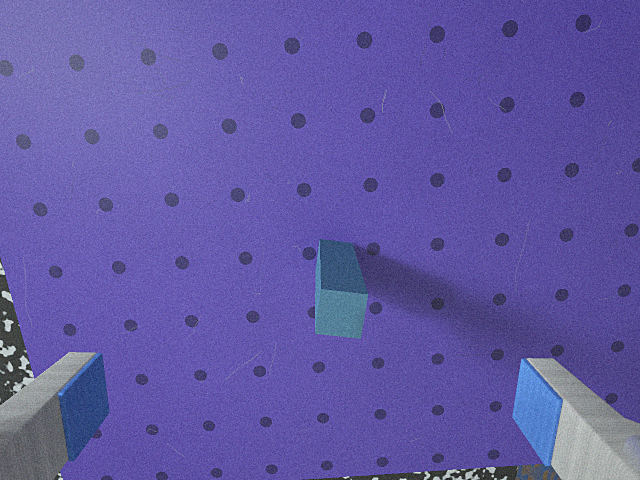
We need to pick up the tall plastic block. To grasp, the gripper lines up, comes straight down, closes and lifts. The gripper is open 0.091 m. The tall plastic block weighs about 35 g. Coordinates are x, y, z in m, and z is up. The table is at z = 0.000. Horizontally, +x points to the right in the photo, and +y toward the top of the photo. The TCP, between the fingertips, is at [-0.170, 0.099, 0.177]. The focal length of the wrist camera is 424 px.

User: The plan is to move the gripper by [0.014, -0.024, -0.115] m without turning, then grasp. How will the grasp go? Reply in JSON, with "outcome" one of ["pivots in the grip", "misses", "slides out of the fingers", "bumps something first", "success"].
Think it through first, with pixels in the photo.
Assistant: Open fingertips: [252, 290] and [434, 293]
Their height above the table: 0.062 m
Way in: clear.
The fingers overlap it by 0.024 m from their tips.
Width at the pads: 0.021 m
Once gripped, the pads press on it head-on.
Weight: about 35 g
Center of mass: [336, 280], 0.001 m horizontally from the middle of where it's gripped
The pads can hold that.
Answer: {"outcome": "success"}

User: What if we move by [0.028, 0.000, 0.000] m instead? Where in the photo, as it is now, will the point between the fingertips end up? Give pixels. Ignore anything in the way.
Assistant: [439, 385]

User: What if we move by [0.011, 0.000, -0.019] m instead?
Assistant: [356, 343]

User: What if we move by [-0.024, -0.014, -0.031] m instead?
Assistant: [234, 367]

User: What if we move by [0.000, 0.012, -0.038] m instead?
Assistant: [313, 275]
